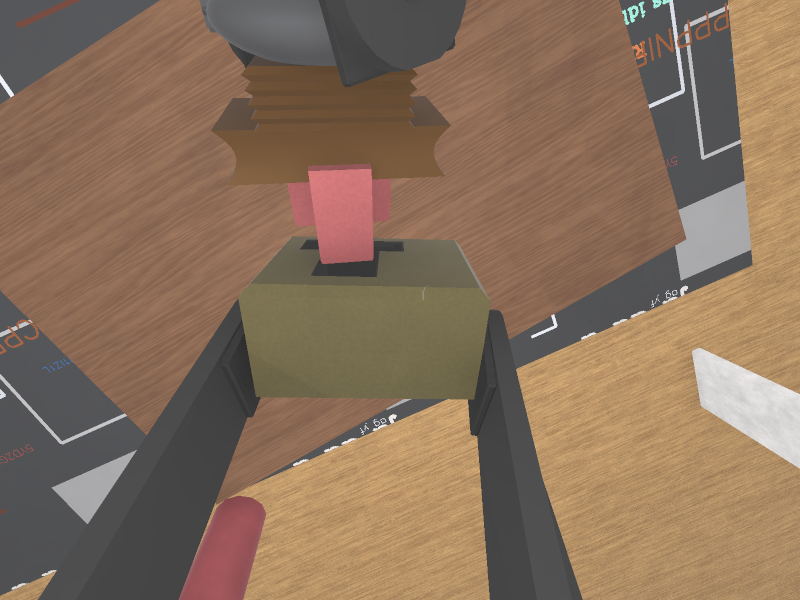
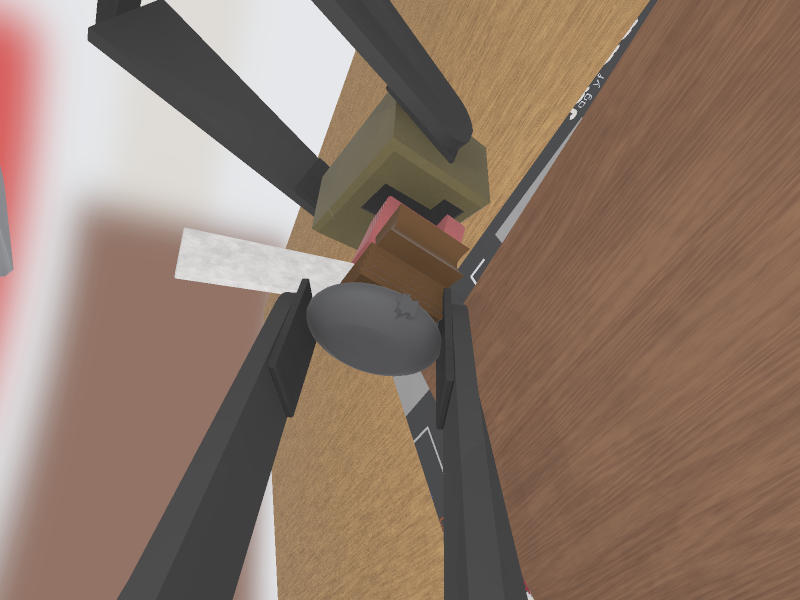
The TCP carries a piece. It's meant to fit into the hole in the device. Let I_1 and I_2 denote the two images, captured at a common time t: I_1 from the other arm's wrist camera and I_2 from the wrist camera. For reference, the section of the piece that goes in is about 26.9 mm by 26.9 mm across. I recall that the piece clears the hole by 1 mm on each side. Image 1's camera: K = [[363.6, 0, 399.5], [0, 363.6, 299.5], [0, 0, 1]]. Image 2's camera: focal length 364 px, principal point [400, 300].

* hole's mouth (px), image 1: [350, 256]
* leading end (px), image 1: [344, 234]
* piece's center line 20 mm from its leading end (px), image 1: [338, 161]
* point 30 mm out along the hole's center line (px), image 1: [346, 136]
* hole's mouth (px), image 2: [406, 214]
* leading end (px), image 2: [413, 226]
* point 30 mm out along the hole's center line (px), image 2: [402, 286]
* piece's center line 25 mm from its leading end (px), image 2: [394, 277]
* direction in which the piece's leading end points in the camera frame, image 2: [0.27, -0.77, 0.59]
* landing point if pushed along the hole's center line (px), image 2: [413, 215]
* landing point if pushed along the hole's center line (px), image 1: [345, 253]
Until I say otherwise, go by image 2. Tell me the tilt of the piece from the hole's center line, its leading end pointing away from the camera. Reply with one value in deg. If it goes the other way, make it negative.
10
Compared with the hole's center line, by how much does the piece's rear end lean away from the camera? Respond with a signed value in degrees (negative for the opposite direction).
-10
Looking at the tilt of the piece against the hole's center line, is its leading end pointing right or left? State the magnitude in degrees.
13° right
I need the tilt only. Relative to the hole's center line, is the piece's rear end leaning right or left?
left
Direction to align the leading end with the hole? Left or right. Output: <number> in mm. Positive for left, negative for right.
2.7
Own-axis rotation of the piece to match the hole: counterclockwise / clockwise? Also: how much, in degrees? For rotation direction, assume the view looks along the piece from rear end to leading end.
9° clockwise
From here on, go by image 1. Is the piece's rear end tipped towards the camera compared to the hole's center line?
yes
